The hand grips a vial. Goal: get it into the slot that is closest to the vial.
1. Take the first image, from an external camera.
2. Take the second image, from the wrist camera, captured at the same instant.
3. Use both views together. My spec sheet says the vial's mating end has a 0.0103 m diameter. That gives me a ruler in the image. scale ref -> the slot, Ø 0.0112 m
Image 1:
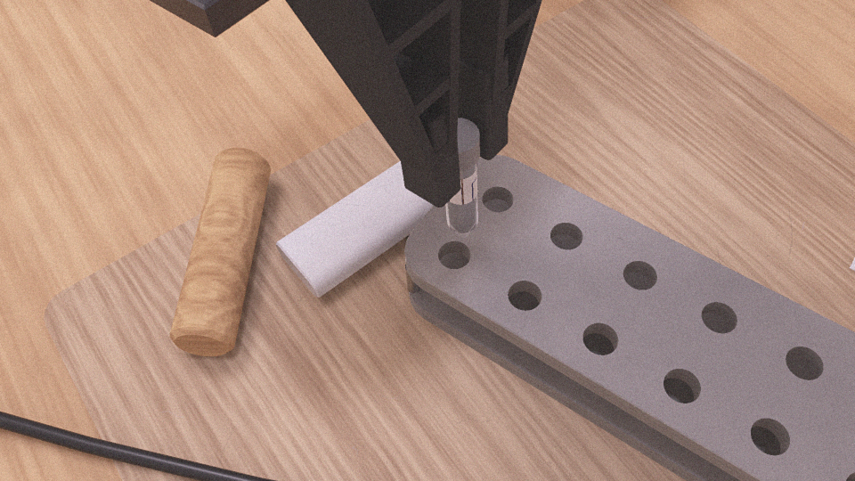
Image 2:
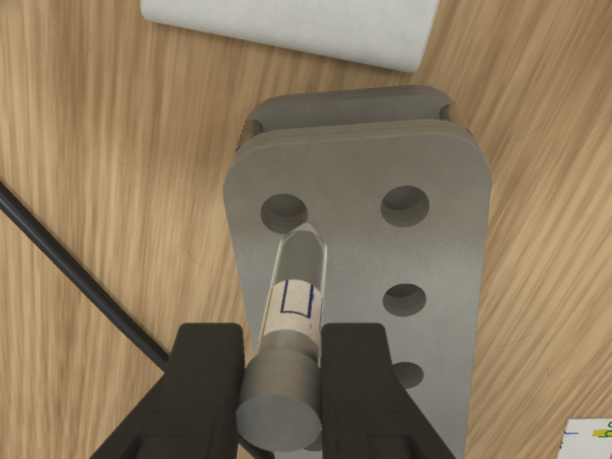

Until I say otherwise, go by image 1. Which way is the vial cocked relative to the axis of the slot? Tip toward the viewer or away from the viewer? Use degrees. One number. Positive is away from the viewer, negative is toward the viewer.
1

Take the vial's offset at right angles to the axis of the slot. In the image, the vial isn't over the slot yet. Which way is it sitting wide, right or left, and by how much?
Right, 3.0 mm

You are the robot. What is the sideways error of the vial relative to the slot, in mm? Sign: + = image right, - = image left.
+3.0 mm

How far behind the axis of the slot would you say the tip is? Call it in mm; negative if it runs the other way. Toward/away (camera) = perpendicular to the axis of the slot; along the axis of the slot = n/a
4.4

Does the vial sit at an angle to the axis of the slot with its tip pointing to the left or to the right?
right

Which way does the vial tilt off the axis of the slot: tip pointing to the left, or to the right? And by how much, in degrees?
right, 2°
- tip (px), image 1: (463, 234)
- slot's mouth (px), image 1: (454, 255)
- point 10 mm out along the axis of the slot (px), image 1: (454, 239)
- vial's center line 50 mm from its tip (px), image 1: (457, 142)
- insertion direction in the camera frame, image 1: [0.03, 0.53, 0.85]
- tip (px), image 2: (306, 227)
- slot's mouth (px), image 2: (284, 214)
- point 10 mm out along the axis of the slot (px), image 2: (281, 238)
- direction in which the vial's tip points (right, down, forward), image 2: [0.08, -0.53, 0.85]
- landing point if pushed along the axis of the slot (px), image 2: (307, 213)
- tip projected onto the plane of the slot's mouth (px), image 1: (463, 244)

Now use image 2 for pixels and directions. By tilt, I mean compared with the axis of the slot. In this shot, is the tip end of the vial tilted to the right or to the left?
It's tilted to the right.

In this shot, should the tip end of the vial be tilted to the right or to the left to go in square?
It should be tilted to the left.
